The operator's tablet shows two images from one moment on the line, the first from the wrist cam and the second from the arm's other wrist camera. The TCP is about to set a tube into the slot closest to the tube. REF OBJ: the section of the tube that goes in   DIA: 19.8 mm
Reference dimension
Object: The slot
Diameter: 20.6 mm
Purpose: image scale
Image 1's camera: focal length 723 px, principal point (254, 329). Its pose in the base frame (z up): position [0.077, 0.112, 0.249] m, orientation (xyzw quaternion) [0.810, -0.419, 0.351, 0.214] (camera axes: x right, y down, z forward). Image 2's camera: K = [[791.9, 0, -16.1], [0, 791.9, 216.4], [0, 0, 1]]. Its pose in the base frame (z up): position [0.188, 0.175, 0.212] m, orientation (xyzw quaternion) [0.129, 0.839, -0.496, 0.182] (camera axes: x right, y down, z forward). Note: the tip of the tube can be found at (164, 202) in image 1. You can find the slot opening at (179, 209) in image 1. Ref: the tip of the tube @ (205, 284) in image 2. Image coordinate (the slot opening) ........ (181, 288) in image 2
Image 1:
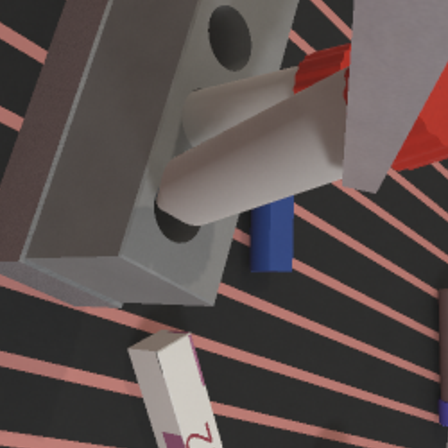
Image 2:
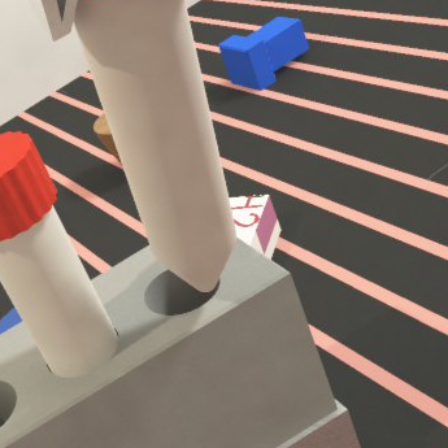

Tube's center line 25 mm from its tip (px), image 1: (207, 183)
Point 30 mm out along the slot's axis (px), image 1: (251, 203)
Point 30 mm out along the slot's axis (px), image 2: (142, 198)
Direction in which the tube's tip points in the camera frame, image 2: [0.36, 0.66, 0.67]
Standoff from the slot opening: 5.6 mm
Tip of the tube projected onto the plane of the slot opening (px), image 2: (212, 300)
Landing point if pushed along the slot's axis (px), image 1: (151, 203)
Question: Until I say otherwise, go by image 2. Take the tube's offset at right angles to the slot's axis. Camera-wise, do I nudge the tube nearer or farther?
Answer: farther
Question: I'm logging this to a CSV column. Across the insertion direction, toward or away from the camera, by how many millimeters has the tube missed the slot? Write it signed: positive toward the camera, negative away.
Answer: 9.5
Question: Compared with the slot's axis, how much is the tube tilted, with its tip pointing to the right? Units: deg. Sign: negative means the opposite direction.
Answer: -3.8
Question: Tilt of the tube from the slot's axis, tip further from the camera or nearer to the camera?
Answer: Further
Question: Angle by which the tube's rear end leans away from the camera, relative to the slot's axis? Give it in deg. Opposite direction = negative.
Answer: -15.1
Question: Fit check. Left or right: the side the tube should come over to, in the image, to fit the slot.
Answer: Left
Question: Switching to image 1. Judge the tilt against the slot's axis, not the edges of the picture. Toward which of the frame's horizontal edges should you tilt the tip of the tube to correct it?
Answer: Toward the top edge
